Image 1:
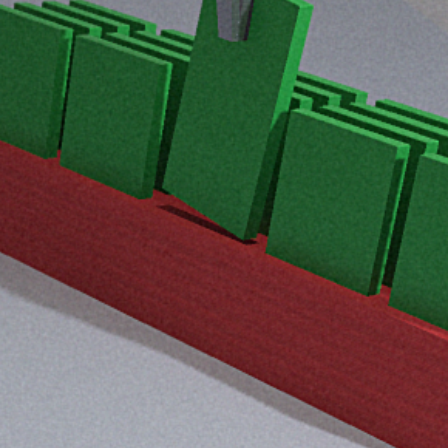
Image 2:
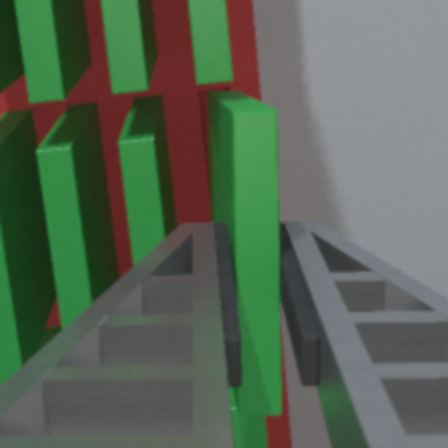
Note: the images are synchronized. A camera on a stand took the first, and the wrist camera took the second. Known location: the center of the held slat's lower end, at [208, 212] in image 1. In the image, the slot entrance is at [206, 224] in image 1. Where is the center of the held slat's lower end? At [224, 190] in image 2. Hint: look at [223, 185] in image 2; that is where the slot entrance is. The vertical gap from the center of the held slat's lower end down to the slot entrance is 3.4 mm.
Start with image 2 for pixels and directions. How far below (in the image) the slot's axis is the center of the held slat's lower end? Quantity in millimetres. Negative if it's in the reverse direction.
0.1
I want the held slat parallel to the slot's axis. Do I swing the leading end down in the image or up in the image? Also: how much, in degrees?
up, 7 degrees
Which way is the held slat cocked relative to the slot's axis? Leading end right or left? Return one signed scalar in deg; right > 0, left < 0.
-1
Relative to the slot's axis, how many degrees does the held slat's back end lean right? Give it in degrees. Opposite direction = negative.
1
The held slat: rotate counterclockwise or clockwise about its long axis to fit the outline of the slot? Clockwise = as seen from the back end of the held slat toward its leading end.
counterclockwise
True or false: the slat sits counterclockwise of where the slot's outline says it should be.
False.
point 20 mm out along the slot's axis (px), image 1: [217, 155]
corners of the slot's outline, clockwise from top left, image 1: [155, 206], [168, 204], [259, 242], [246, 245]
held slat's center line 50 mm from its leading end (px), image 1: [247, 43]
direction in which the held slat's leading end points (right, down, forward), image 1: [-0.15, 0.86, 0.48]
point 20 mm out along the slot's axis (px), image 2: [227, 214]
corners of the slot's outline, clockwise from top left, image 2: [198, 90], [228, 86], [247, 276], [218, 279]
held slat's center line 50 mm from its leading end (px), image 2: [246, 240]
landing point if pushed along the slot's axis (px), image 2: [223, 186]
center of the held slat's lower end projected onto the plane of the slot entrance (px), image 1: [206, 224]
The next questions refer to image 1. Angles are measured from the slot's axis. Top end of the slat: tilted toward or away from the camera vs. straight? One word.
toward
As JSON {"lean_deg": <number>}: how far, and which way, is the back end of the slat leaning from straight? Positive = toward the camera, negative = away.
{"lean_deg": 6}
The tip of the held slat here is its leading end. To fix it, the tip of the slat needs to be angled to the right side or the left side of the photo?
It needs to be angled to the right side.
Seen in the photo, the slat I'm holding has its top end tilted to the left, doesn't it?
No
